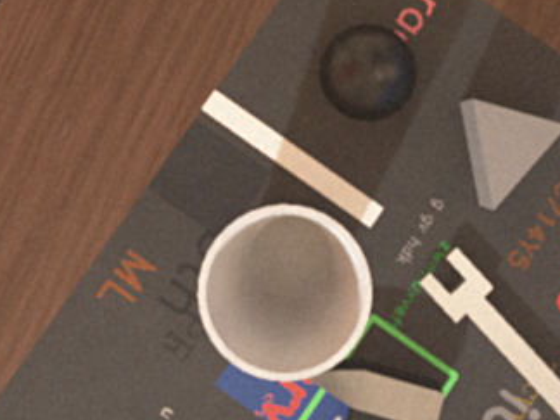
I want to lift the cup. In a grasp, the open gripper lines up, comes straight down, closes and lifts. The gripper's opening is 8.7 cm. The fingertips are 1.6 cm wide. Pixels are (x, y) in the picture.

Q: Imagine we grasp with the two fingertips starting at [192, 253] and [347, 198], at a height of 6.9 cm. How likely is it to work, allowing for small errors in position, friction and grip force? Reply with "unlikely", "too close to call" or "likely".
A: too close to call
